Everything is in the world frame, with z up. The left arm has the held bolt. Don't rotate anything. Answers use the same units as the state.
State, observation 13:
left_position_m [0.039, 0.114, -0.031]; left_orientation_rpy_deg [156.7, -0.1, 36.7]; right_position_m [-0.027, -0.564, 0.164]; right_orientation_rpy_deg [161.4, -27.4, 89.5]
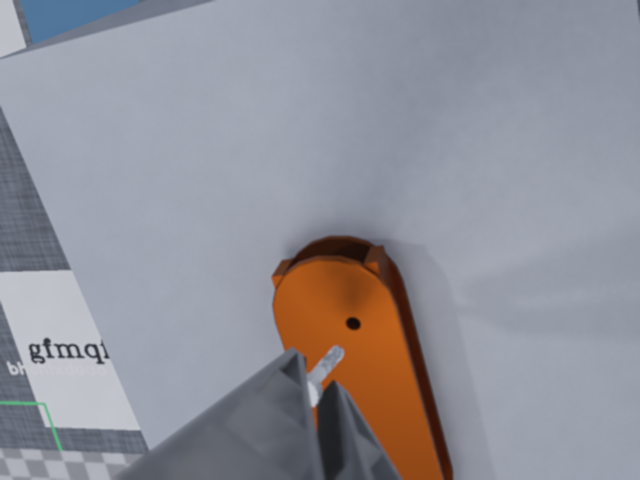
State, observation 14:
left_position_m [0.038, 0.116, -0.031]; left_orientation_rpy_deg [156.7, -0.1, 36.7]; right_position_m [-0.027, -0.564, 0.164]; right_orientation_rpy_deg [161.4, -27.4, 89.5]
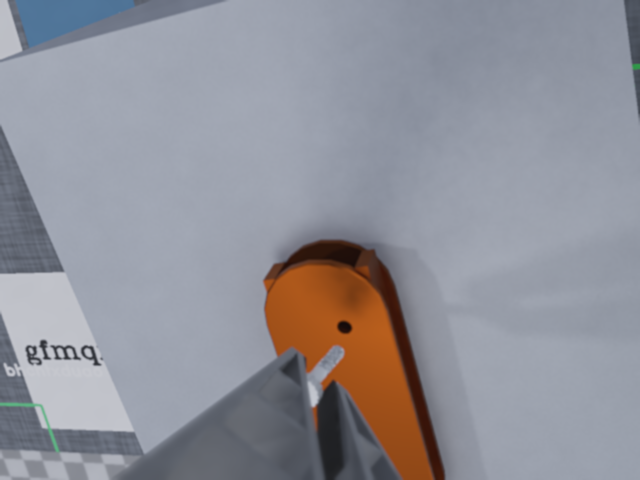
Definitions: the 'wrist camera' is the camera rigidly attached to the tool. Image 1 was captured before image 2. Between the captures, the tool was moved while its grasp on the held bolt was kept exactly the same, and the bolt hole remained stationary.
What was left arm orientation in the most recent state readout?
[156.7, -0.1, 36.7]

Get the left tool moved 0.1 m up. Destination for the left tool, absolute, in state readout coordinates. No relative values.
[0.038, 0.116, 0.069]

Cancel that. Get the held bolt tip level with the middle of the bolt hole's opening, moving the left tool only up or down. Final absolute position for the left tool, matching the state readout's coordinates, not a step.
[0.038, 0.116, -0.042]
